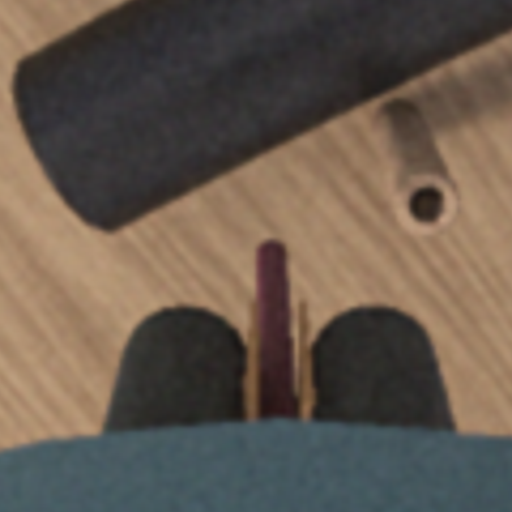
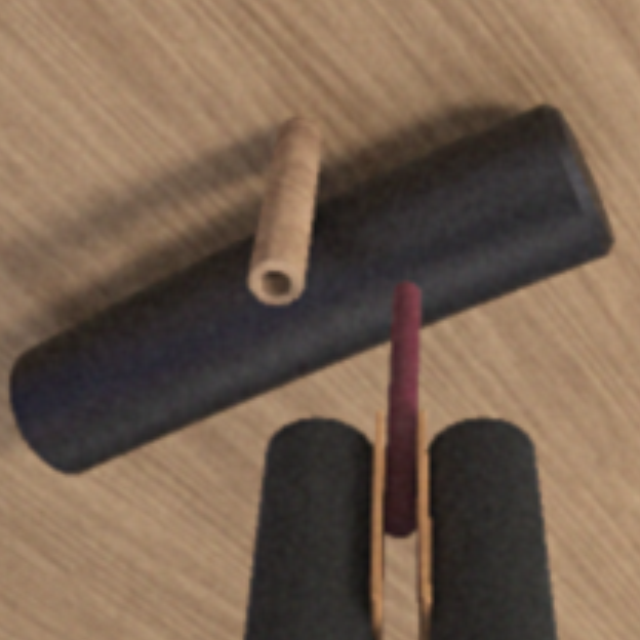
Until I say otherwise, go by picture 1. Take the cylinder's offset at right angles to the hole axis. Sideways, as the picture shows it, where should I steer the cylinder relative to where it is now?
Further right
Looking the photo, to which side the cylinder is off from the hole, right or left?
Left
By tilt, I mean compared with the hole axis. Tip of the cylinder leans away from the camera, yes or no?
No
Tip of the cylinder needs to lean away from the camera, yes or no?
Yes
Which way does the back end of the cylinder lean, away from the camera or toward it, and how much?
Away from the camera, 5 degrees.
